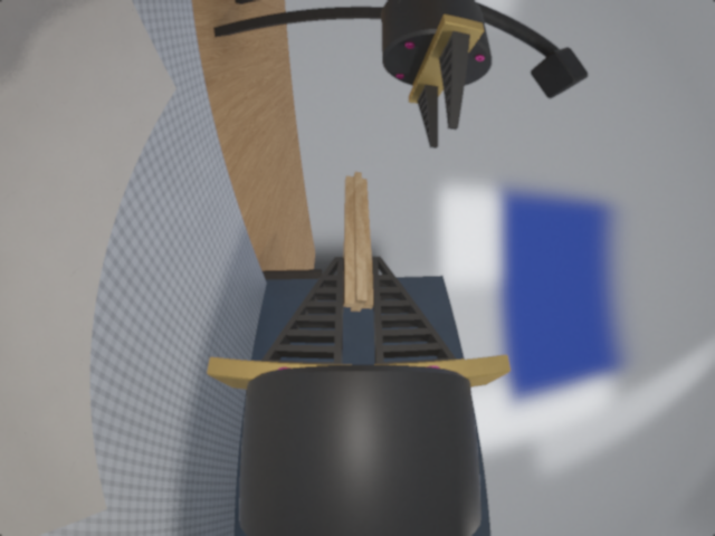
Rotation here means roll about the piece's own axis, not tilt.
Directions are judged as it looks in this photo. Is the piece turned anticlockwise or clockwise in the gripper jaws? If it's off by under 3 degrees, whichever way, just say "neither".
Clockwise
